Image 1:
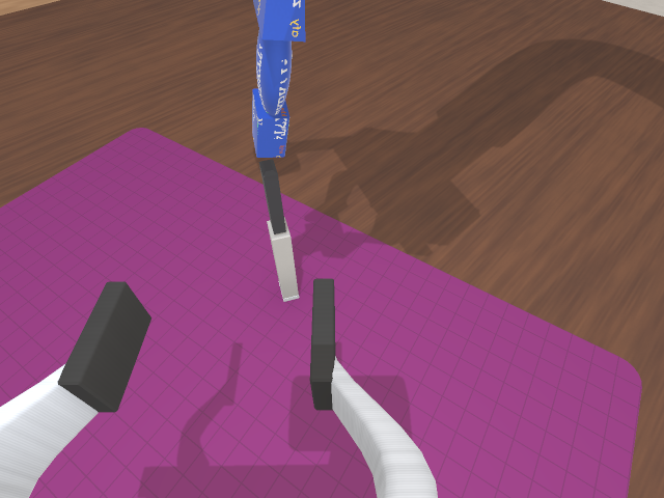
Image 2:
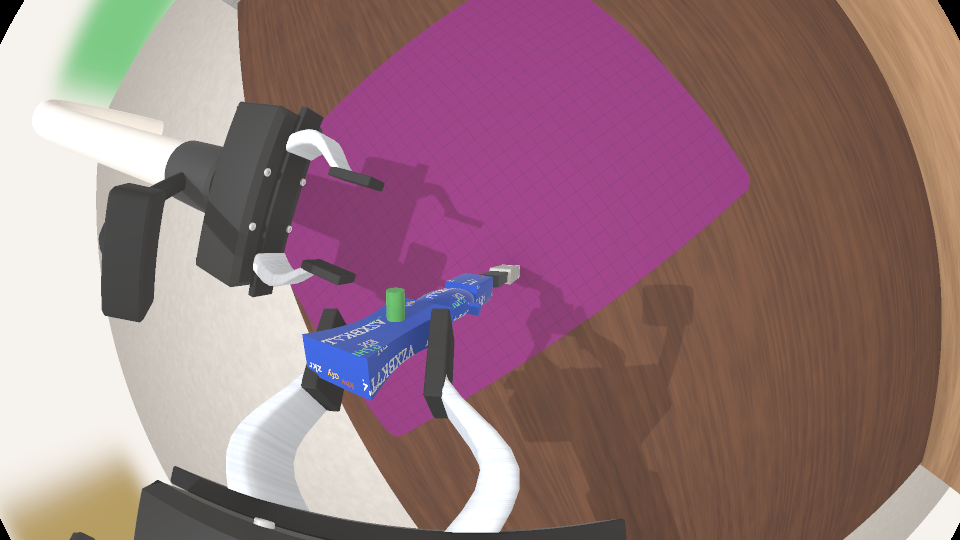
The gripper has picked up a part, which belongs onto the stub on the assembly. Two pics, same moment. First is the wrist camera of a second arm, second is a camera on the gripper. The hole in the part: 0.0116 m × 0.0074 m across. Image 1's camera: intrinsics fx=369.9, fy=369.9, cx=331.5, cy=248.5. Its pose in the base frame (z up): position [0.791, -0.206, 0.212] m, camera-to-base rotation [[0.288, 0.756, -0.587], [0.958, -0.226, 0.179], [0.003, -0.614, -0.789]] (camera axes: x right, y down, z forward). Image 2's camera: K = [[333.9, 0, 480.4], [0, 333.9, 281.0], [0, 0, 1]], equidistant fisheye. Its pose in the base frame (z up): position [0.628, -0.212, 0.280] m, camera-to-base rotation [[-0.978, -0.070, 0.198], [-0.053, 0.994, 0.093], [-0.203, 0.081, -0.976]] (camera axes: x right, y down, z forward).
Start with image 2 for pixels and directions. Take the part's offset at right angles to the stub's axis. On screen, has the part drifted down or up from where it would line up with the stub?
Down
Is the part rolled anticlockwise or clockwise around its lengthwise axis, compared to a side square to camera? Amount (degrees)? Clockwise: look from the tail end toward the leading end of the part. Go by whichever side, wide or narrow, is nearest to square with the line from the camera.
35 degrees clockwise
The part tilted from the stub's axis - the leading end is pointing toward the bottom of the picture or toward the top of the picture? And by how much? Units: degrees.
8 degrees up
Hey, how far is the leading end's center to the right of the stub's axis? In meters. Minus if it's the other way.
-0.003
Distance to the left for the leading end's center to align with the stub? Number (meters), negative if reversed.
-0.003
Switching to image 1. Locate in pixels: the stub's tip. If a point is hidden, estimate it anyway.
(267, 165)
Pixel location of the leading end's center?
(268, 143)
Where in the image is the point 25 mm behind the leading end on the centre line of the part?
(271, 91)
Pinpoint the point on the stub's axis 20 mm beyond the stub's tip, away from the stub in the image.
(261, 125)
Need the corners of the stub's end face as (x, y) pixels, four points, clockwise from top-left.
(262, 160), (269, 159), (273, 169), (265, 171)
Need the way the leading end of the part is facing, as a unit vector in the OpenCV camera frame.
[-0.20, 0.49, 0.85]
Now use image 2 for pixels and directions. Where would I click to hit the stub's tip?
(488, 281)
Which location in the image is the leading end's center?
(478, 285)
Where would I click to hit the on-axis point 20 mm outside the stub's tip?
(480, 284)
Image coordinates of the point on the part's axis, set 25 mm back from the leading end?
(455, 298)
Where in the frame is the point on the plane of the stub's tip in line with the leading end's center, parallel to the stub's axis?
(483, 283)
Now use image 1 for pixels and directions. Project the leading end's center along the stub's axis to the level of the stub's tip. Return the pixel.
(272, 168)
